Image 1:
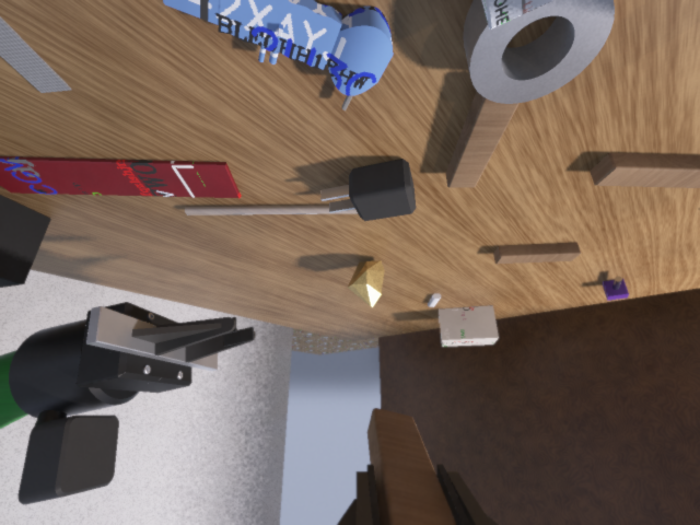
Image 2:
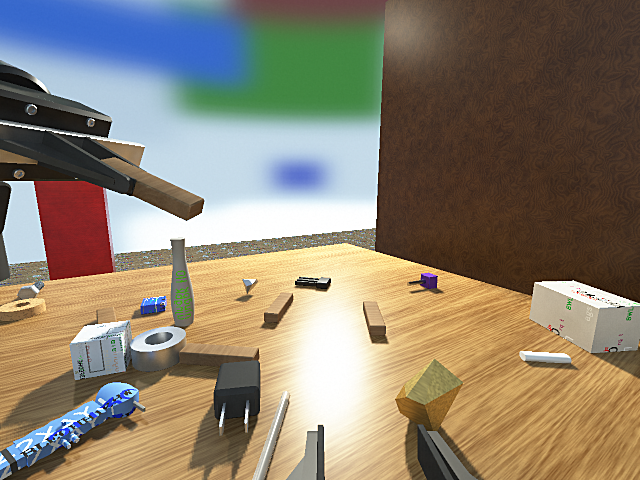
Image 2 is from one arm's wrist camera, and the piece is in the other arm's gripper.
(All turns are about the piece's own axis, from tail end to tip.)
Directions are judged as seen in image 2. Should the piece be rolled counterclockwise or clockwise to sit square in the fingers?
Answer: Clockwise

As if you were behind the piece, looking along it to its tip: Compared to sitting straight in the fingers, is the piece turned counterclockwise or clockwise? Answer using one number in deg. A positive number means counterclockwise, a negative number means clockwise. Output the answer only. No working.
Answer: -14

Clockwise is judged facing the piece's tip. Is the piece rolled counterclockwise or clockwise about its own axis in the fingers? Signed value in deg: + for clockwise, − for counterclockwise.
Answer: -14

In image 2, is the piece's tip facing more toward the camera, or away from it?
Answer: Toward

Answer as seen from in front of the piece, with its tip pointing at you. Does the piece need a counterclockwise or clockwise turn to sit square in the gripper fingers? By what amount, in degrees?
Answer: 14° clockwise
